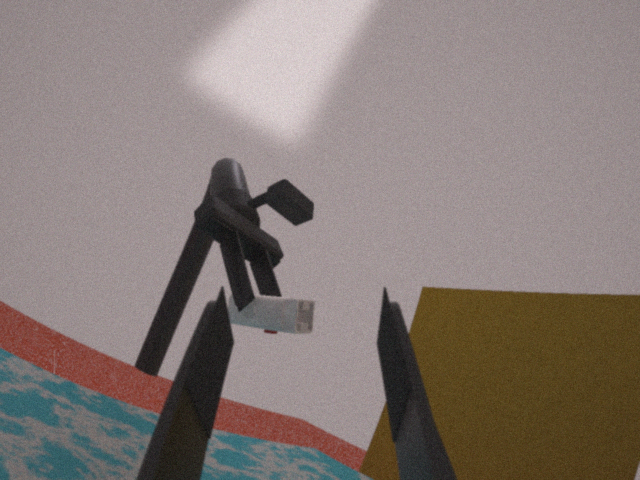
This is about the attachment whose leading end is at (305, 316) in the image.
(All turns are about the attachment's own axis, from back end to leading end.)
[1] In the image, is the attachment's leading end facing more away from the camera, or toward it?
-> toward

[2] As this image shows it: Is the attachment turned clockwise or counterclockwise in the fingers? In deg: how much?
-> 17° counterclockwise

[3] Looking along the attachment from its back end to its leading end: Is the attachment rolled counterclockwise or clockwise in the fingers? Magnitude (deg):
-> 17° clockwise
